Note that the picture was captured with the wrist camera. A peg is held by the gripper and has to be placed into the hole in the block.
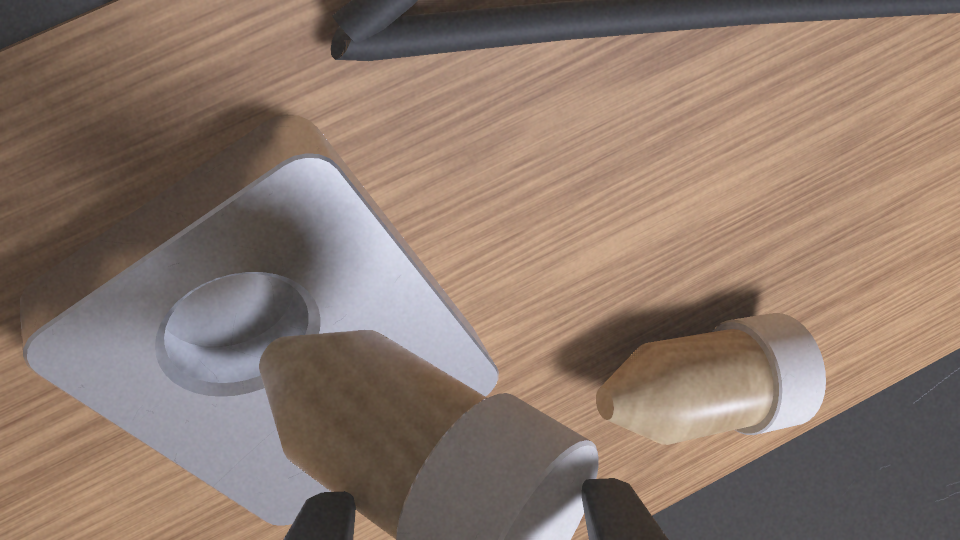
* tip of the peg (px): (276, 356)
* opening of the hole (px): (240, 337)
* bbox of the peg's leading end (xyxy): [258, 336, 293, 377]
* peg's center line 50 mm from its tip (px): (525, 523)
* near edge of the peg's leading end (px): (272, 341)
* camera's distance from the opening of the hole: 15.8 cm
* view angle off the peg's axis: 54.2°
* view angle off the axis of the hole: 43.3°
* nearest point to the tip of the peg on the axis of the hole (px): (251, 369)
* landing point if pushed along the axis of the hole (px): (265, 325)

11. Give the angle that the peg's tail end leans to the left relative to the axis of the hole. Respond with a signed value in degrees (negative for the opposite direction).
-28.4

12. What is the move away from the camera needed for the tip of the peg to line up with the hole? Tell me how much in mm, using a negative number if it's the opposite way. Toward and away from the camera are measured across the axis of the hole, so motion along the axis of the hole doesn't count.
0.8

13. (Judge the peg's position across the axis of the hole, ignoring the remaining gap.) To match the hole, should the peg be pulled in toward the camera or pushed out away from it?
Pushed out

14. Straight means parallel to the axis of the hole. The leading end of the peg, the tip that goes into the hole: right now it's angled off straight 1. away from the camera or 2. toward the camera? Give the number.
2
